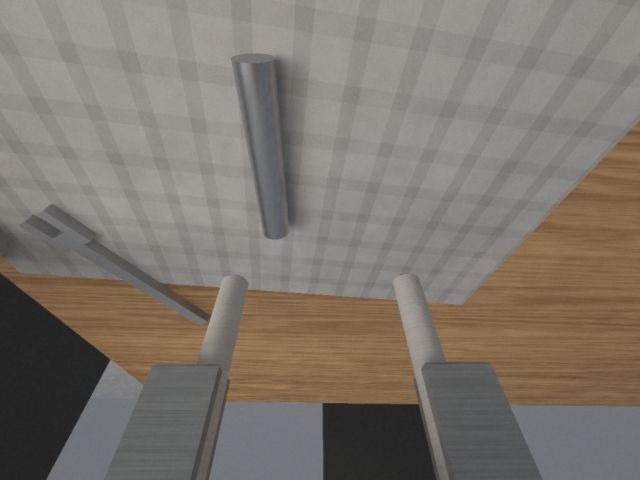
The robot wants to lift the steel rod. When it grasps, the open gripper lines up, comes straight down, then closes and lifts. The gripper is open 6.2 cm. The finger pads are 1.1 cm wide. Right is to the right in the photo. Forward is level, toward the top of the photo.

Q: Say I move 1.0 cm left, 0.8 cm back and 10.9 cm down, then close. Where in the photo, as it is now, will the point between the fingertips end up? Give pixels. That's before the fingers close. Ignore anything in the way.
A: (306, 165)

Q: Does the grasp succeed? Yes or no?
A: No

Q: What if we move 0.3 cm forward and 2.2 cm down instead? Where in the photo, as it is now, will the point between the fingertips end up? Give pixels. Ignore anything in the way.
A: (320, 237)

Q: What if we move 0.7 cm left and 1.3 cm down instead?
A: (305, 256)

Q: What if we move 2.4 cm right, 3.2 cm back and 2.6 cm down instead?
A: (361, 274)

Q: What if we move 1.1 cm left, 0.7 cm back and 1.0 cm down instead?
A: (297, 270)

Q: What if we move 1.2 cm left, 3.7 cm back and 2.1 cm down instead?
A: (300, 287)

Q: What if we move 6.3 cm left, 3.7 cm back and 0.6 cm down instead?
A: (205, 311)

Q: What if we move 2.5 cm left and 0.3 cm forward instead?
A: (262, 274)
